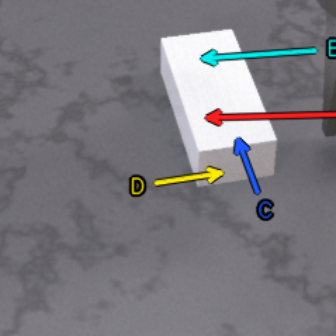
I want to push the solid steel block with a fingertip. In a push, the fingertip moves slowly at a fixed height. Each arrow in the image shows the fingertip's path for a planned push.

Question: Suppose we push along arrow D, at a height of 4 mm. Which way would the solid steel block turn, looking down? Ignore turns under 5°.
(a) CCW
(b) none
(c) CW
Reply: a
